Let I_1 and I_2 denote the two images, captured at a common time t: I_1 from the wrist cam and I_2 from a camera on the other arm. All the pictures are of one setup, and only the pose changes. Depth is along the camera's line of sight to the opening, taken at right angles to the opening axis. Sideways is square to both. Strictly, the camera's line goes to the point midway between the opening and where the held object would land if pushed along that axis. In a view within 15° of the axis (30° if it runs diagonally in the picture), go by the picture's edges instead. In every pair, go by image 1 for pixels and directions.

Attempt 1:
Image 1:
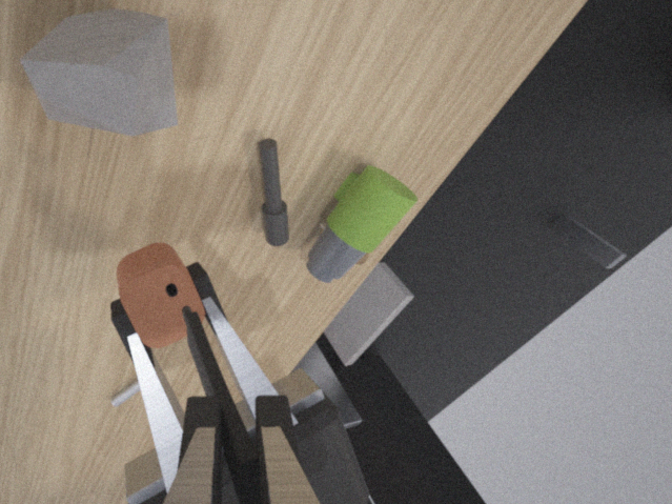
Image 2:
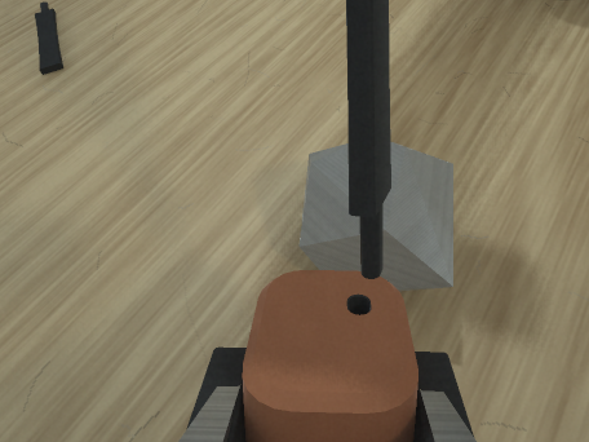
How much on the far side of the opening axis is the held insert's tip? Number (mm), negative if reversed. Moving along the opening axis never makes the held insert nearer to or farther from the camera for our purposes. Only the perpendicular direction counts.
5.4
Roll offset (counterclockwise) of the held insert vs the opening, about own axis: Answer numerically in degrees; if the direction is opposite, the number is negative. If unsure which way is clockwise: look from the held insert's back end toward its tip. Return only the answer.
-18.7
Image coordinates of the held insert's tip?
[186, 311]
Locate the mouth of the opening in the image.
[171, 290]
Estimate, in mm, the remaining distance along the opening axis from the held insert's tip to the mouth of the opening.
10.5 mm

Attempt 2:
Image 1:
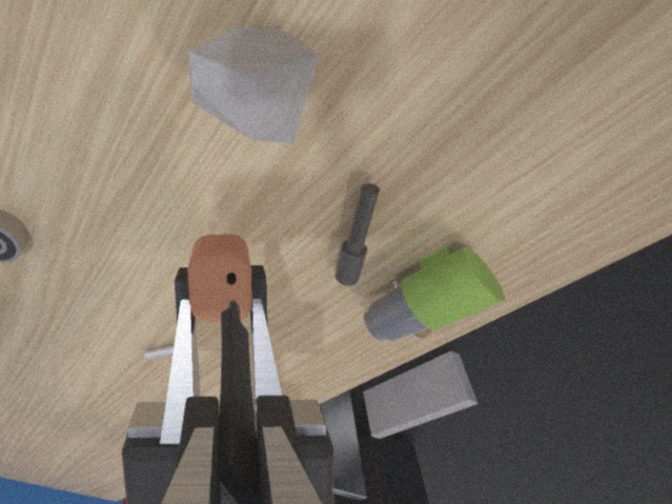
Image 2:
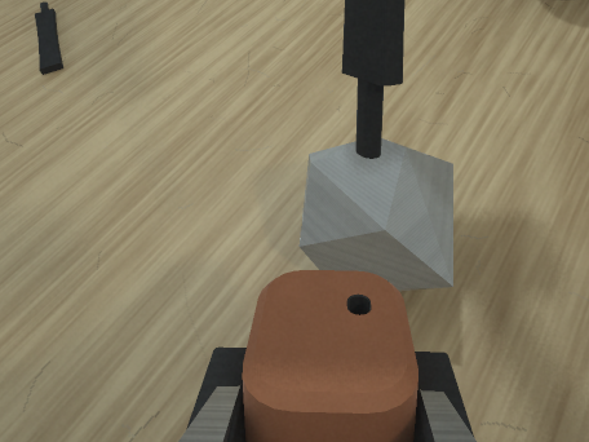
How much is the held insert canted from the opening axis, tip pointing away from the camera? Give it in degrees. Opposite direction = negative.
0.0
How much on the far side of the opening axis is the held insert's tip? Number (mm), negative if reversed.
-1.5
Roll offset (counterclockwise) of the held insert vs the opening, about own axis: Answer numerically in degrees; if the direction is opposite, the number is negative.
31.8
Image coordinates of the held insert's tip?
[234, 305]
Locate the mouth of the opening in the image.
[231, 278]
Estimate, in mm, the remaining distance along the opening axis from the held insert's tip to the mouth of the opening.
28.5 mm

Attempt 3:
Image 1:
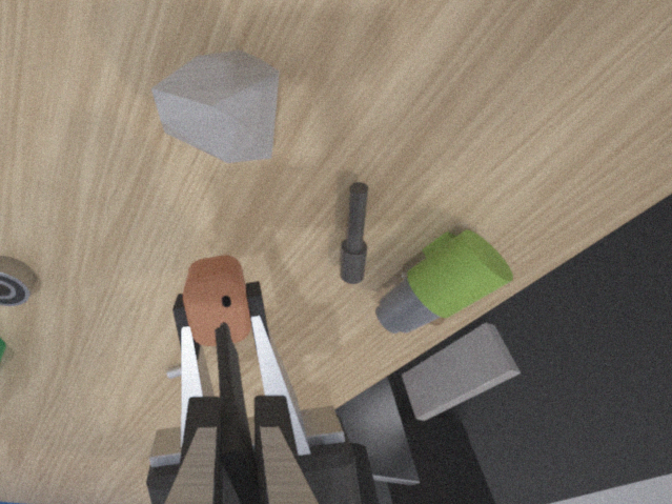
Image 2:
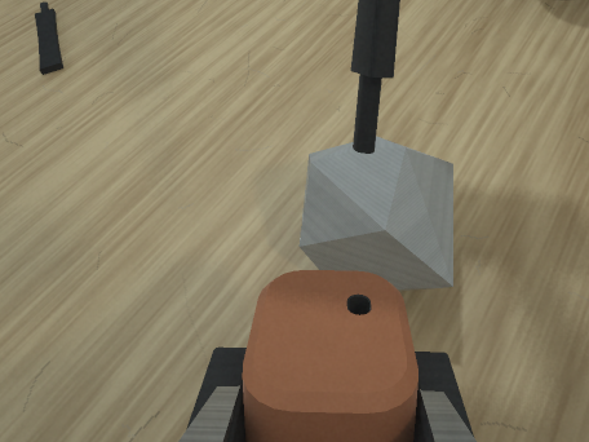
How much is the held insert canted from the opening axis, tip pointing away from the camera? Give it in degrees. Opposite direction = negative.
8.3
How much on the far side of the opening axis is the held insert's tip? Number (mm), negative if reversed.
-3.3
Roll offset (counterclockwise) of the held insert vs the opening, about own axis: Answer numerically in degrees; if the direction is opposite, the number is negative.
13.1
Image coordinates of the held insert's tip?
[224, 328]
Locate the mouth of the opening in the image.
[226, 301]
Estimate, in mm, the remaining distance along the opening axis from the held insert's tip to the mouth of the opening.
28.5 mm

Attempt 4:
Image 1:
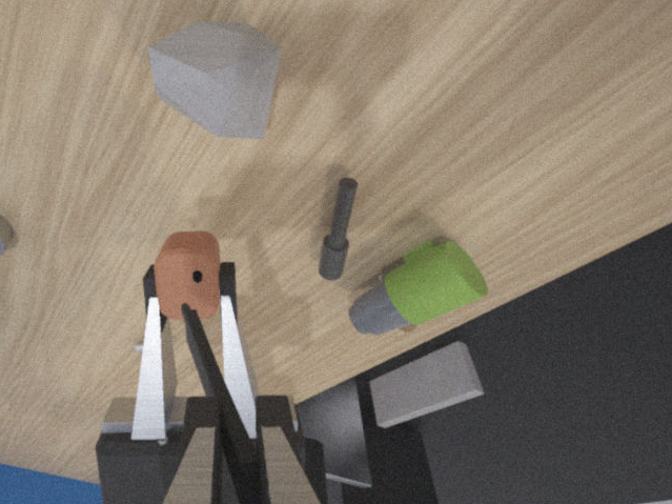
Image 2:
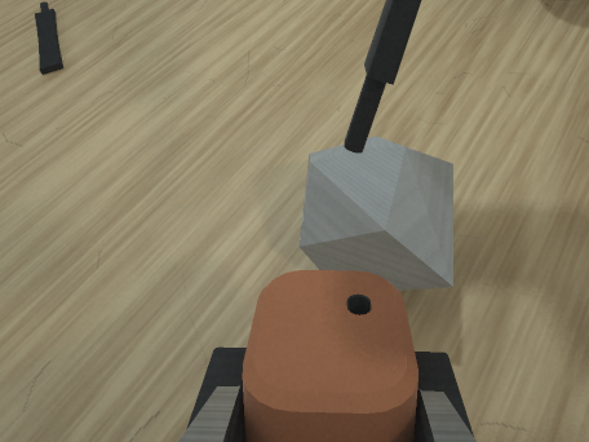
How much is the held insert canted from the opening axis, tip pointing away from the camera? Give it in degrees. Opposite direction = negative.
5.2
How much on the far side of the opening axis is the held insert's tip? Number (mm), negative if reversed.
-0.4
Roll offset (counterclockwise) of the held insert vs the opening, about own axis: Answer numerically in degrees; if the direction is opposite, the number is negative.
-0.7
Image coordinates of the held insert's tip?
[185, 308]
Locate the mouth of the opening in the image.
[197, 276]
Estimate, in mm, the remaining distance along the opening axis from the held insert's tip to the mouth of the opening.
29.8 mm
